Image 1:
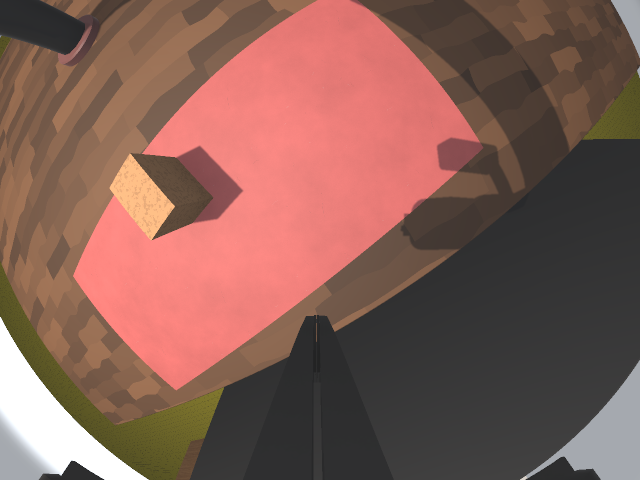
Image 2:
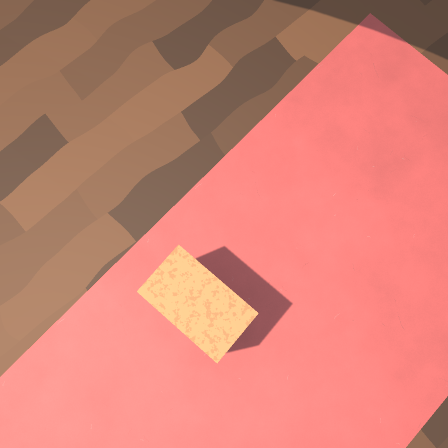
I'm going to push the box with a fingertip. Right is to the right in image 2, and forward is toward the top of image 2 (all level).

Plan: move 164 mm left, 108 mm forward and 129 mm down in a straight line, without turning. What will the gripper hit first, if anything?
Nothing
